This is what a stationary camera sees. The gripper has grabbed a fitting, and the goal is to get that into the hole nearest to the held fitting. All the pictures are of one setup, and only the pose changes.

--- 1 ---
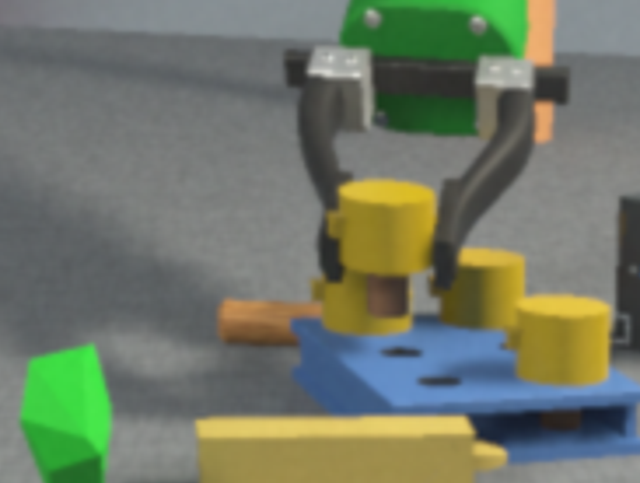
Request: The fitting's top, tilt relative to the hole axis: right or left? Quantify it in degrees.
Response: 0 deg
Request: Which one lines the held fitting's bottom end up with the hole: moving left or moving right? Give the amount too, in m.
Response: Right, 0.0036 m
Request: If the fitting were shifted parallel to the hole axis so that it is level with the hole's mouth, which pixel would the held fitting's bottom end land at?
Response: (389, 351)

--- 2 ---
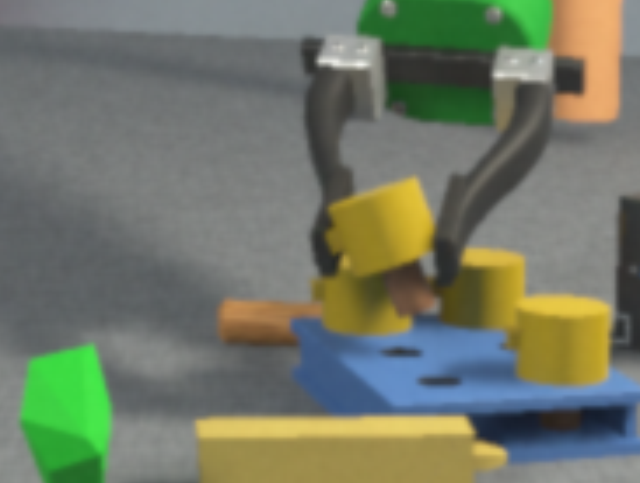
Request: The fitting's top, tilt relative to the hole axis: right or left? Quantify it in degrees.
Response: Left, 21 deg
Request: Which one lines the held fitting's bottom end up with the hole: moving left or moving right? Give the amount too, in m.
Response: Left, 0.0049 m
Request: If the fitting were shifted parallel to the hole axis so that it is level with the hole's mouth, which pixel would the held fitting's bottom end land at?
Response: (417, 353)

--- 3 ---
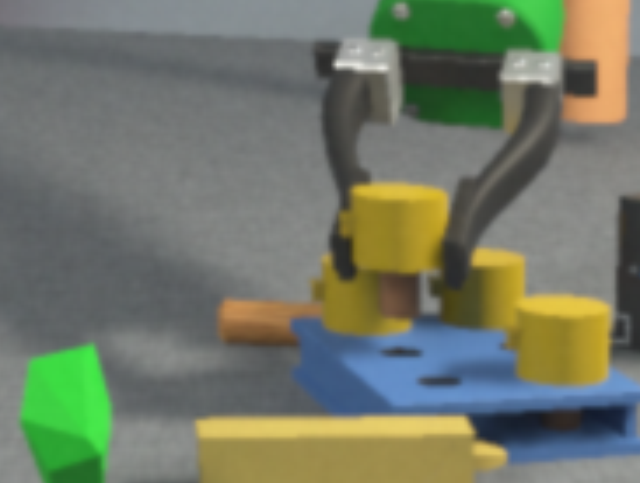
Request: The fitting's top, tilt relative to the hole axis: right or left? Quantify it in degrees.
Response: 0 deg
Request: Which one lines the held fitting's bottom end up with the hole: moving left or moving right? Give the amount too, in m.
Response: 0.0000 m
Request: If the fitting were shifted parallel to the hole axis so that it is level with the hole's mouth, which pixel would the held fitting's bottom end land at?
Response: (401, 352)

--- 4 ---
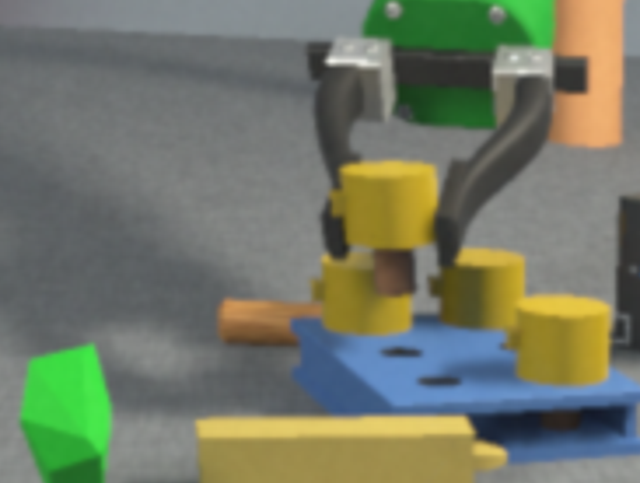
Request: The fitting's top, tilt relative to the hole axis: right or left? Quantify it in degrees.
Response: Left, 3 deg
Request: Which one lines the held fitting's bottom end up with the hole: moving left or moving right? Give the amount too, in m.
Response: Right, 0.0011 m
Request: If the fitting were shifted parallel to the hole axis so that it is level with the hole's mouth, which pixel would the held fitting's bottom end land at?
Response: (397, 349)
